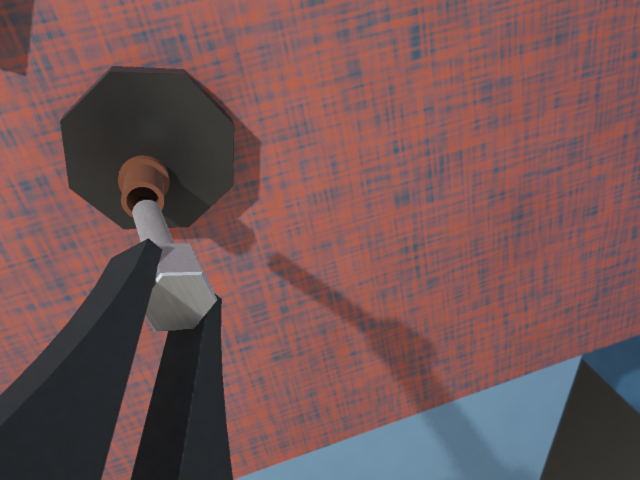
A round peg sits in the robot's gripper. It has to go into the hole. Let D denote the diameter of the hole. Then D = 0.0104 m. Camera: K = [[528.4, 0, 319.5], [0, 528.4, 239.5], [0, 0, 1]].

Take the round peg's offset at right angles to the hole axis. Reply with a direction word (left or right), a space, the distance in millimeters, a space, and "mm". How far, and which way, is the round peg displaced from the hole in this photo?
right 1 mm
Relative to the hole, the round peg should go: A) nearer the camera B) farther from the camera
B
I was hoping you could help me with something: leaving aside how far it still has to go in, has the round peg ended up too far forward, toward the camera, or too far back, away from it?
forward
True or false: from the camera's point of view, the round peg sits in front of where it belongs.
True
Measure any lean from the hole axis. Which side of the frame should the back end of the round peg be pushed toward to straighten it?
Left
